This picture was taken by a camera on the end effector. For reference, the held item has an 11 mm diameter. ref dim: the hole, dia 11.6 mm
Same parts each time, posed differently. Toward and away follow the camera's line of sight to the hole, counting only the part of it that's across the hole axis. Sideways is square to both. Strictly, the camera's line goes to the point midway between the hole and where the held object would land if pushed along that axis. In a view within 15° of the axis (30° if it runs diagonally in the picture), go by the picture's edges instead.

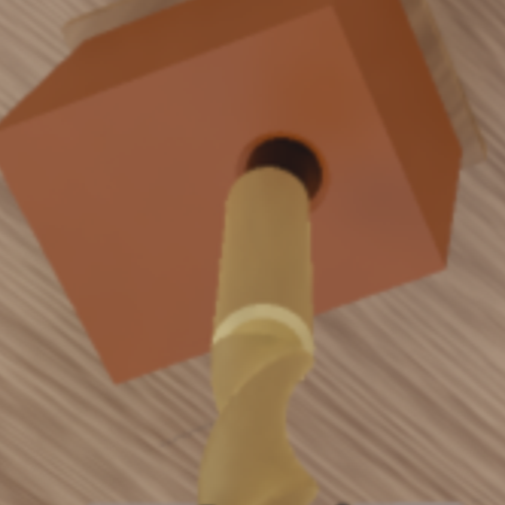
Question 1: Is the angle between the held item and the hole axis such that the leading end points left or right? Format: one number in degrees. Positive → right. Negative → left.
-7.2

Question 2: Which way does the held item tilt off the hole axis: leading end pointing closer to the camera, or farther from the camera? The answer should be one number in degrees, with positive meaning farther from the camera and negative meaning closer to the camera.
4.4
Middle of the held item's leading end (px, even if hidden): (268, 203)
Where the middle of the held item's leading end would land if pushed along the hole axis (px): (289, 157)
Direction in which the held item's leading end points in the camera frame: [-0.14, -0.37, 0.92]

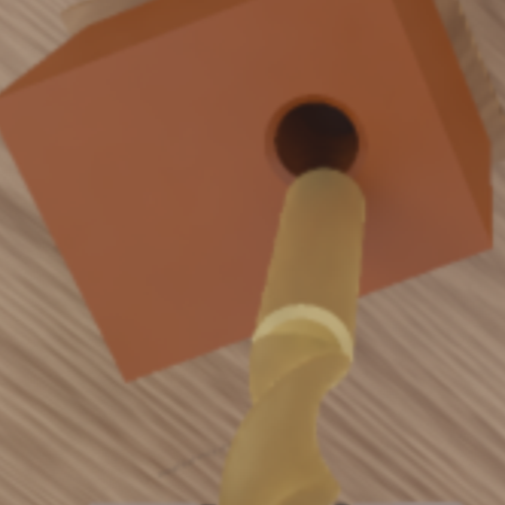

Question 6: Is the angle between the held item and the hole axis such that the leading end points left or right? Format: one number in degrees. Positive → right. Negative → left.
-3.1

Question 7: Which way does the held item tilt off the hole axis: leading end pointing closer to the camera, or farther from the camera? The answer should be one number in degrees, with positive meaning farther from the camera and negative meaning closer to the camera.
-1.5
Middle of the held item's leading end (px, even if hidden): (325, 204)
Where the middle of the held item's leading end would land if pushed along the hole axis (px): (326, 202)
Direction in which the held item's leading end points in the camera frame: [-0.07, -0.36, 0.93]

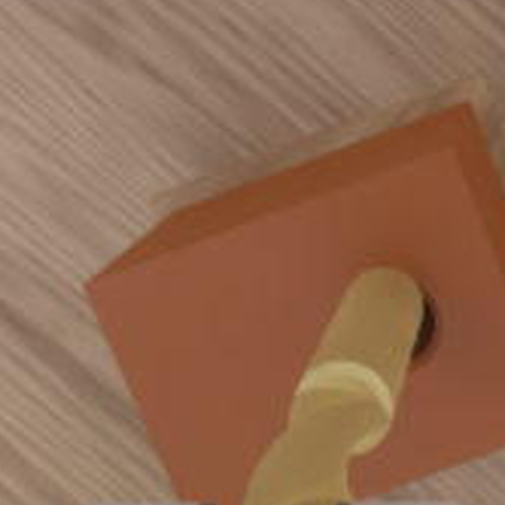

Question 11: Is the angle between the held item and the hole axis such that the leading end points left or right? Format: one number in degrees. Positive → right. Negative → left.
0.0

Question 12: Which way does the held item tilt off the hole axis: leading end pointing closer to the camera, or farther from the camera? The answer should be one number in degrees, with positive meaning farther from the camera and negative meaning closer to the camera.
0.0
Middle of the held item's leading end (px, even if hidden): (384, 303)
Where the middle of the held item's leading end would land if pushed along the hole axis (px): (386, 300)
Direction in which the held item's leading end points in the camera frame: [0.00, -0.21, 0.98]

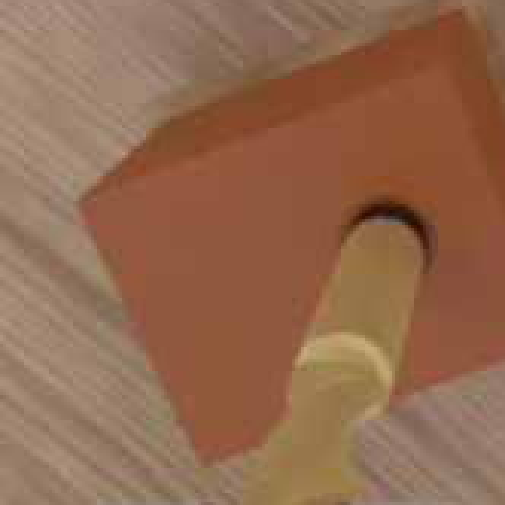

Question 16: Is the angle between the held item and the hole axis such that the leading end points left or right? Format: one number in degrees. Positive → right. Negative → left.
0.0

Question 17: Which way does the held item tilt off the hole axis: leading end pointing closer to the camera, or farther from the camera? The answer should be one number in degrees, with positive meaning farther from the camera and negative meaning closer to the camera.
0.0
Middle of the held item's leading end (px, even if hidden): (384, 254)
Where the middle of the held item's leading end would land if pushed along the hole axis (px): (387, 243)
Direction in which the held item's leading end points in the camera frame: [0.00, -0.29, 0.96]

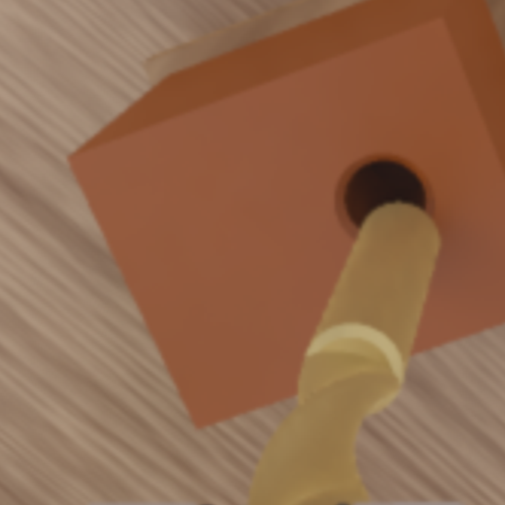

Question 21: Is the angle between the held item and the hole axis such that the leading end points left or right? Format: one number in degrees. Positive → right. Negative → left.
0.0

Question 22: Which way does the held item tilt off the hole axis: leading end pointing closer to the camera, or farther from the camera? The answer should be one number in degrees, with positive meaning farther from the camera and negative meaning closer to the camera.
0.0
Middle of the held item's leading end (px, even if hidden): (400, 238)
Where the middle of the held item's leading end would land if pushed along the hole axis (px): (402, 234)
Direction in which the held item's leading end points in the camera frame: [0.03, -0.31, 0.95]

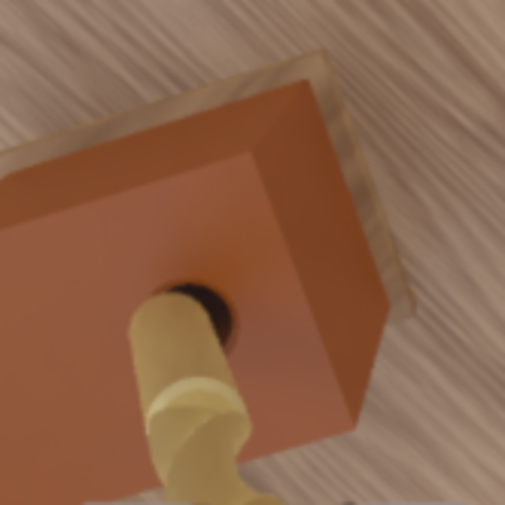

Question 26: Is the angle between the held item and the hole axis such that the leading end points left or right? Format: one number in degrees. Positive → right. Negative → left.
-16.4

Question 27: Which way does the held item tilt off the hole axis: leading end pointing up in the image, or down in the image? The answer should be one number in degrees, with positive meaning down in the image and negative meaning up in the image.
6.1
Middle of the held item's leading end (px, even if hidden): (169, 330)
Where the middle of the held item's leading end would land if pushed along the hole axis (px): (182, 312)
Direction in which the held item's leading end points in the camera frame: [-0.28, -0.18, 0.94]

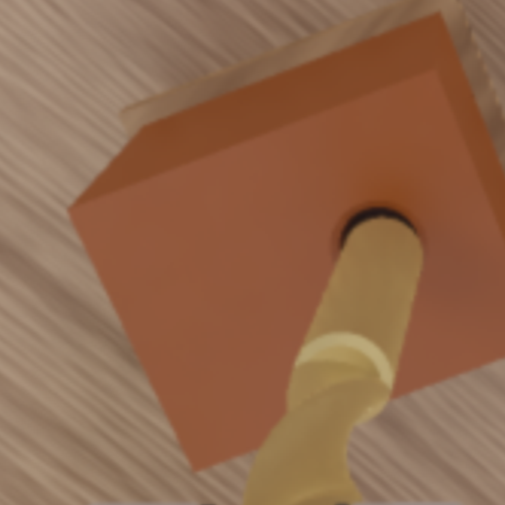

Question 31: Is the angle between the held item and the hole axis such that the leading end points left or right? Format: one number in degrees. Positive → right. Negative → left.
2.7
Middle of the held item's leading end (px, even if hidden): (384, 254)
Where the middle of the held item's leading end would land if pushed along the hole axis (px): (386, 238)
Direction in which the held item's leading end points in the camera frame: [0.00, -0.29, 0.96]
